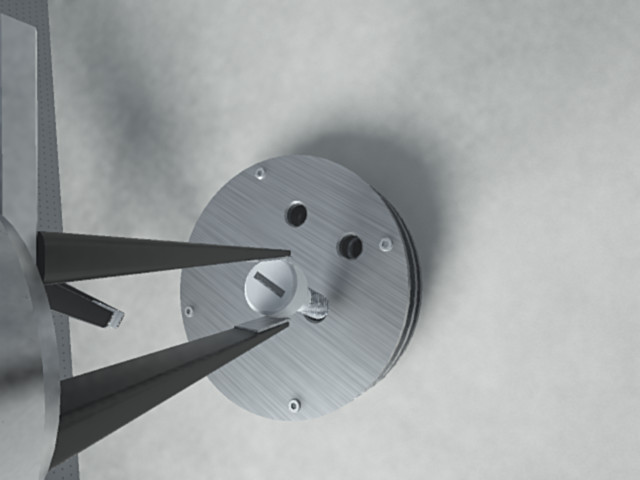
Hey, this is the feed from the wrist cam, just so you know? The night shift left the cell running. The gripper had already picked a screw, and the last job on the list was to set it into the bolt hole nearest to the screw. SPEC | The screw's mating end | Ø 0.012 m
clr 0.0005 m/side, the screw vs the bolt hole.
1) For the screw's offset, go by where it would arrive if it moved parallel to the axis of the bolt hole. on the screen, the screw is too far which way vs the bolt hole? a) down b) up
b
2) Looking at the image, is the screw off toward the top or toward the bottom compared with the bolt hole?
It's off toward the top of the image.
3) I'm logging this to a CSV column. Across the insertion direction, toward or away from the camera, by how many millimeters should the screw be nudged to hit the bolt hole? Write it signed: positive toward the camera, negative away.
-6.4
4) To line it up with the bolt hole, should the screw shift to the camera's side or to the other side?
the other side
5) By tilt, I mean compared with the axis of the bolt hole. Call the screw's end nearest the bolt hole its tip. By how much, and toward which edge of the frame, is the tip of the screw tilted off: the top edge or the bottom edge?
10.3° toward the bottom edge
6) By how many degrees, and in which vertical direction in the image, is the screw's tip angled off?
10.3° down
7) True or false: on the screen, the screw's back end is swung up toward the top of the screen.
True
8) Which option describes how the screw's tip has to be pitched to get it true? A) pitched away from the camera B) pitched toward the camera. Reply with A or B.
B
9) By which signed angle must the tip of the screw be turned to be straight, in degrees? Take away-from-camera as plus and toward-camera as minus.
-4.9°
